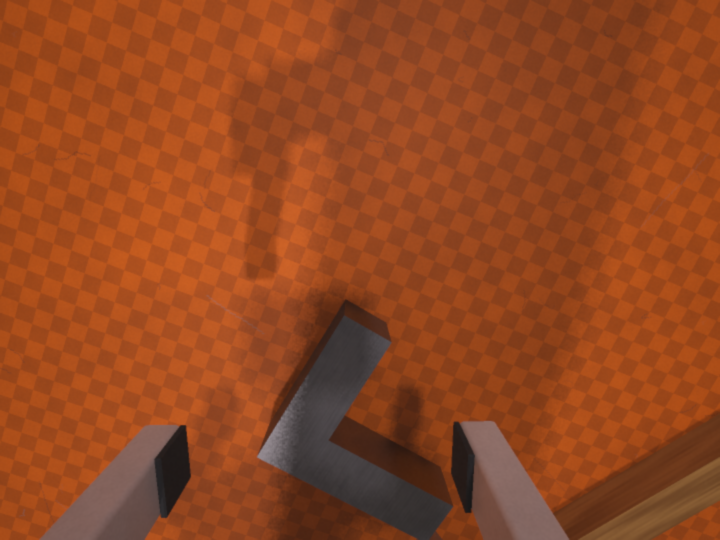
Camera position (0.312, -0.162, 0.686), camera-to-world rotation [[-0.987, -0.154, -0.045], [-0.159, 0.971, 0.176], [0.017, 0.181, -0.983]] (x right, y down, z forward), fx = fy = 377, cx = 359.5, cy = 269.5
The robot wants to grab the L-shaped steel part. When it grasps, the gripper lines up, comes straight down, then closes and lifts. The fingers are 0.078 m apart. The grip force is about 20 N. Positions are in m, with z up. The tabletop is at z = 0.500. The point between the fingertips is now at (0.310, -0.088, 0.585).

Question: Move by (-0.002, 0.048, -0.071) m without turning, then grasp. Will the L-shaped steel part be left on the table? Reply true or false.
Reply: false

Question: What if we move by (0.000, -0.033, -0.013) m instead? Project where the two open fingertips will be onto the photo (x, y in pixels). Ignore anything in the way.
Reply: (214, 332) and (462, 330)

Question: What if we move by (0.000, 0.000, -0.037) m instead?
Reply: (230, 388) and (427, 386)

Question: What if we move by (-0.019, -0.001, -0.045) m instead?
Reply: (282, 384) and (470, 382)

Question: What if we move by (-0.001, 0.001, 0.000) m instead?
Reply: (192, 455) and (454, 451)
